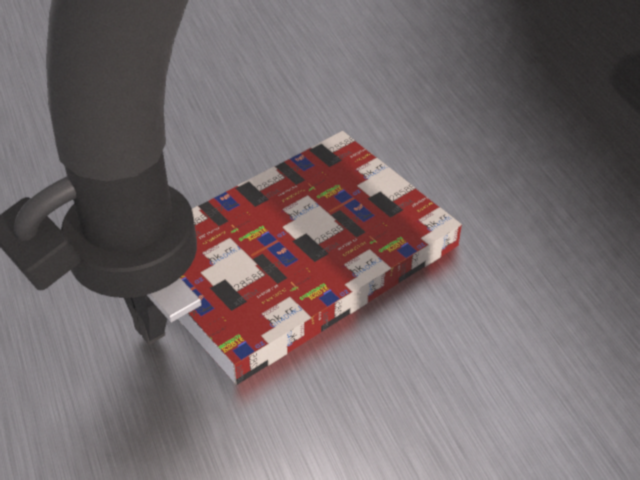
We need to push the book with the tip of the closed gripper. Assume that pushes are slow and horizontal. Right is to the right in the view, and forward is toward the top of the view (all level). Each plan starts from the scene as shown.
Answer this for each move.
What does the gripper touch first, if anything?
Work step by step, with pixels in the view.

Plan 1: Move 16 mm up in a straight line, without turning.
Path of the gripper's tip: (150, 331) to (147, 317)
Height above the table: 9 mm to 25 mm
Nothing is in the way.
Answer: Nothing

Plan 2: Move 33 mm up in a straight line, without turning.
Path of the gripper's tip: (150, 331) to (144, 301)
Height above the table: 9 mm to 42 mm
Nothing is in the way.
Answer: Nothing
